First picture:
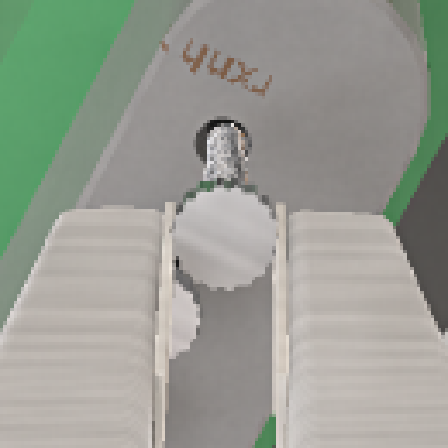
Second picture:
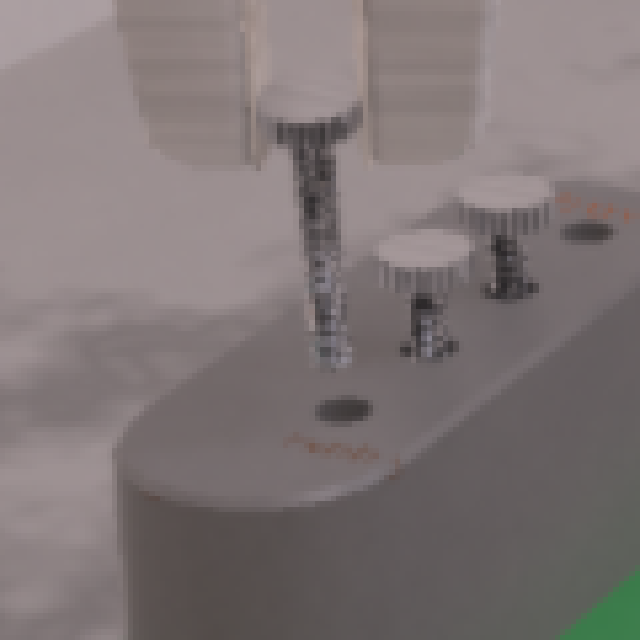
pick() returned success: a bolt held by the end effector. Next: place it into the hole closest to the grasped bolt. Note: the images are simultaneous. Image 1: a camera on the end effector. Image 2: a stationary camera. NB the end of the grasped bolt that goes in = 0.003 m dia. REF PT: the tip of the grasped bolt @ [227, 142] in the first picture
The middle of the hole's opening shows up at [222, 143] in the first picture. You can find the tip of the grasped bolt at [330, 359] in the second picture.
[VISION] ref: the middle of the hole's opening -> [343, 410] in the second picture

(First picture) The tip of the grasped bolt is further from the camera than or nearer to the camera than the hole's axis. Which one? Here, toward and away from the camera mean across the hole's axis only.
Nearer
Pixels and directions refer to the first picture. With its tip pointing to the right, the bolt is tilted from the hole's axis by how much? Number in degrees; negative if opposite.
-0.1
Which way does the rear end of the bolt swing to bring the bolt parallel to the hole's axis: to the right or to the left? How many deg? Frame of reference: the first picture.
Left, 0.1°
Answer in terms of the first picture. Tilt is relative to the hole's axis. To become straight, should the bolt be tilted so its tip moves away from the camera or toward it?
It should be tilted so its tip moves toward the camera.
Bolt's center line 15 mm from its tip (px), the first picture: [225, 208]
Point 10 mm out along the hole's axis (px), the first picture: [220, 204]
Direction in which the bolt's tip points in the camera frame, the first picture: [-0.01, -0.08, 1.00]
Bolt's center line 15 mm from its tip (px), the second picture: [314, 173]
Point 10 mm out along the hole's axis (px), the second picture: [336, 279]
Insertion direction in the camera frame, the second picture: [0.04, 0.96, 0.29]
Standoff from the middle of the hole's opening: 5.1 mm
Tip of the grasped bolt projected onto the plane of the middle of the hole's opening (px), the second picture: [334, 426]
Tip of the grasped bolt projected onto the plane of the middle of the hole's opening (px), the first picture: [227, 112]
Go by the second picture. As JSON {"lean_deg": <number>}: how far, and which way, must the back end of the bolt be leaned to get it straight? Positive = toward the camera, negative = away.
{"lean_deg": -8.4}
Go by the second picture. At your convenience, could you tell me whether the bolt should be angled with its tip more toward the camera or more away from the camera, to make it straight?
Toward
